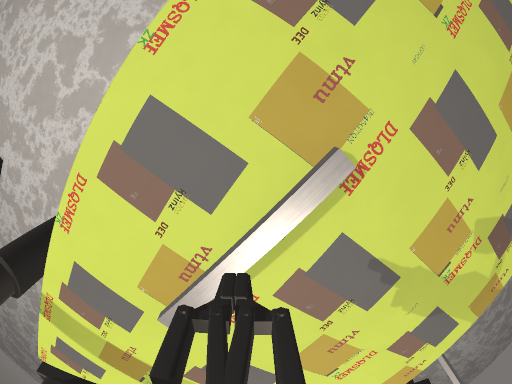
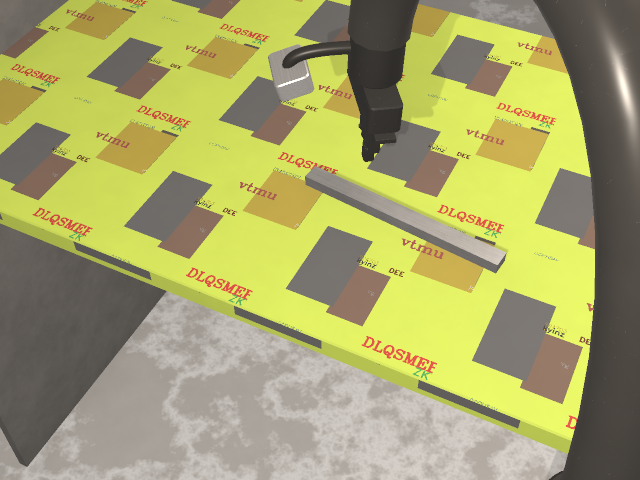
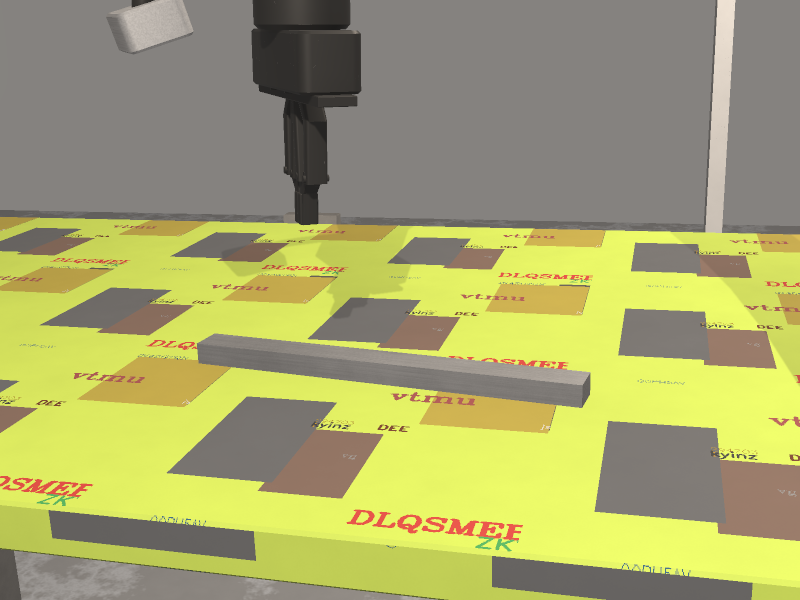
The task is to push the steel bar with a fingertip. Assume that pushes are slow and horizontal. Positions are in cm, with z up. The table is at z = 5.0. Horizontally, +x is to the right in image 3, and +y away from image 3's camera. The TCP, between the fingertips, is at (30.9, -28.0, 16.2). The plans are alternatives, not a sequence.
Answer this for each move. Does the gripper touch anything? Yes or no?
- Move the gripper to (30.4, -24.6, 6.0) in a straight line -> Yes
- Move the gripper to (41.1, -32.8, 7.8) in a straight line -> No
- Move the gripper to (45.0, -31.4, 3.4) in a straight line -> Yes
